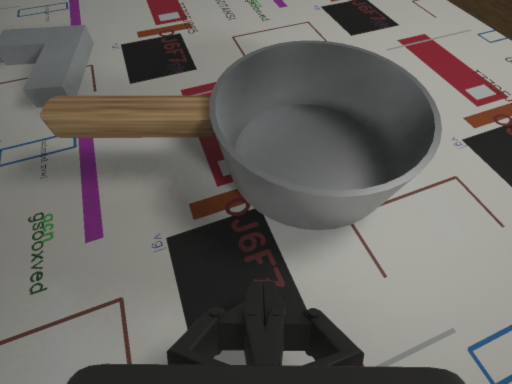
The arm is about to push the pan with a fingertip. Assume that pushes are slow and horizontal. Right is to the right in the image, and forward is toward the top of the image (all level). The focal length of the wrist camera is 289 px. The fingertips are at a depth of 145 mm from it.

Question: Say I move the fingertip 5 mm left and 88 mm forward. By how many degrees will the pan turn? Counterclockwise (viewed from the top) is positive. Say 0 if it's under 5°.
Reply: -19

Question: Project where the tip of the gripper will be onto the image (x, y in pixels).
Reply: (253, 158)

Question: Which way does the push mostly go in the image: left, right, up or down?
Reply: up

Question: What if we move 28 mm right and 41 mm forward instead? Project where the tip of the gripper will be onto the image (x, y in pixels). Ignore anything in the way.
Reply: (310, 220)

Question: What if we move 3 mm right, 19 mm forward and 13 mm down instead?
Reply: (266, 265)

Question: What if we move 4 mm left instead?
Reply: (255, 293)

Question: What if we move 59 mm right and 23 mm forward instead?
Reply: (370, 250)
